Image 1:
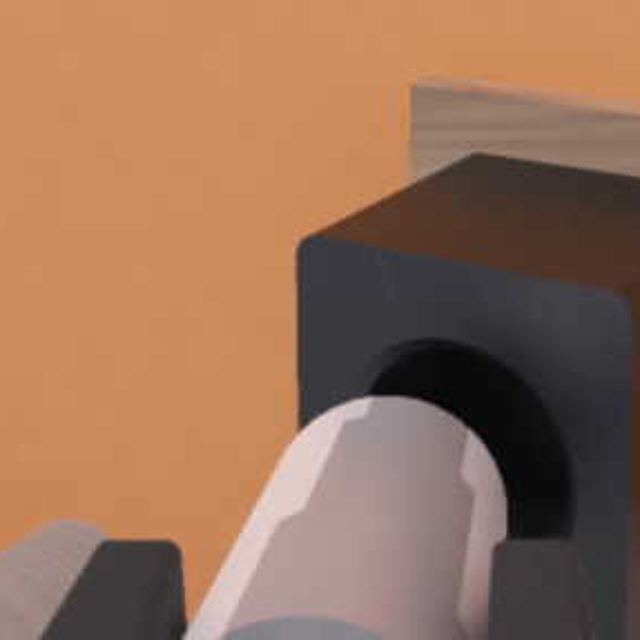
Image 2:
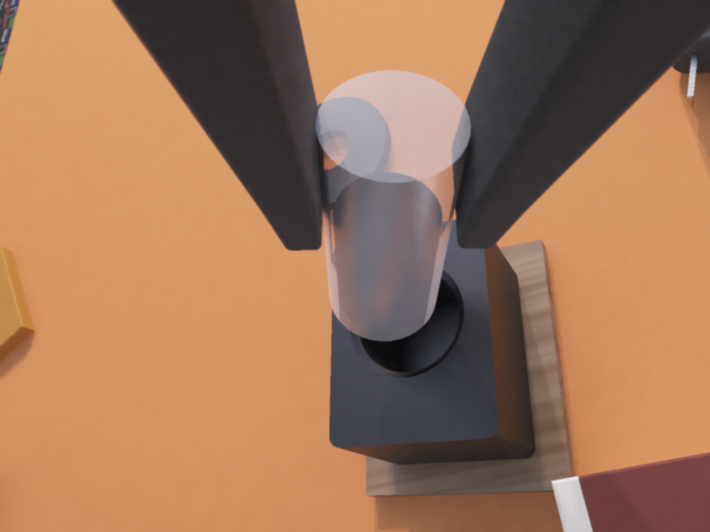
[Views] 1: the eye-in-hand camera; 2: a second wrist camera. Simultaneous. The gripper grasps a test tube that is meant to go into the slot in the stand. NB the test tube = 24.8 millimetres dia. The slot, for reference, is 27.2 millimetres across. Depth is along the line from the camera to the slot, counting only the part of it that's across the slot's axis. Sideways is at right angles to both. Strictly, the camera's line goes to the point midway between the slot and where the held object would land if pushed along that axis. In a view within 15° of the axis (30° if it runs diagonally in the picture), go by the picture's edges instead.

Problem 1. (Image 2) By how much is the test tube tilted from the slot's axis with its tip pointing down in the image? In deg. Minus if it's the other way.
+8.5

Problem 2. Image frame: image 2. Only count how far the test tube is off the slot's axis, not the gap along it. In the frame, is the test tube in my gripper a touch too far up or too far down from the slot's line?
up

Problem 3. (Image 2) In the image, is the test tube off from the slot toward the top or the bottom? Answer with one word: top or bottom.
top

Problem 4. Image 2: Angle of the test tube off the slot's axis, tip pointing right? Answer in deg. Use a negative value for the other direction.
-25.4

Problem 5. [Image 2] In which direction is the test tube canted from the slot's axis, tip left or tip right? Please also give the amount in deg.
25.4° left
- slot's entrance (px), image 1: (452, 470)
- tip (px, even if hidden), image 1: (387, 512)
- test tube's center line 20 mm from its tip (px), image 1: (364, 588)
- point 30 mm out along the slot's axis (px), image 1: (296, 602)
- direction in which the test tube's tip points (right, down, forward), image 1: [0.00, -0.01, 1.00]
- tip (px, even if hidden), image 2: (382, 294)
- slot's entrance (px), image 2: (404, 317)
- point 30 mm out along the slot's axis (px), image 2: (351, 275)
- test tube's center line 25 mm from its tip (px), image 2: (386, 233)
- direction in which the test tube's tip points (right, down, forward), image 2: [0.01, 0.54, 0.84]
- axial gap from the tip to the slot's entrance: 0.0135 m
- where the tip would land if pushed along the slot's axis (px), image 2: (404, 312)
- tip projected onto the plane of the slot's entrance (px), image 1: (452, 459)
